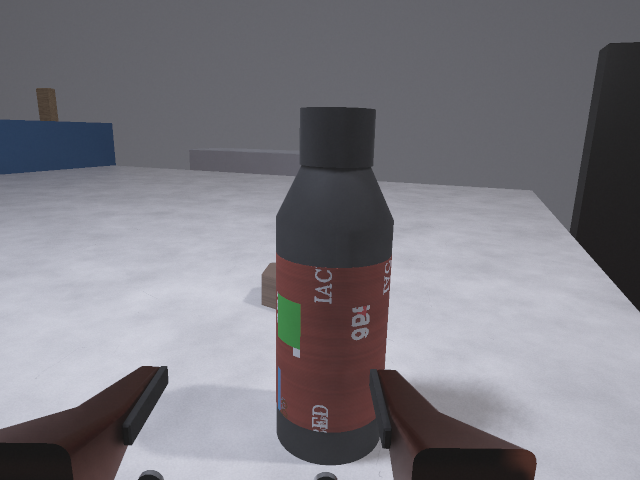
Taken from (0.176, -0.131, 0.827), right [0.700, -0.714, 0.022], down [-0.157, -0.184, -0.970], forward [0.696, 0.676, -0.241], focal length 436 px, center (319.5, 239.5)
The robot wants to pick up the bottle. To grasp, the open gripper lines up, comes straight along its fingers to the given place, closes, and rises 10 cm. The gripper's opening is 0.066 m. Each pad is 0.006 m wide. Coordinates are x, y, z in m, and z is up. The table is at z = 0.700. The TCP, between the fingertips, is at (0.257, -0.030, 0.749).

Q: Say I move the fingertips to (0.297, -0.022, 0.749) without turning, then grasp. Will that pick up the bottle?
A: Yes.

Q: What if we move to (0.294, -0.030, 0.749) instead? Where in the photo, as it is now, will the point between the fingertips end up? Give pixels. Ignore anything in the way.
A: (343, 340)

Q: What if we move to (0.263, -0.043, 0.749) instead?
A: (310, 384)

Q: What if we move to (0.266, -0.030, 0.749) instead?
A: (289, 365)
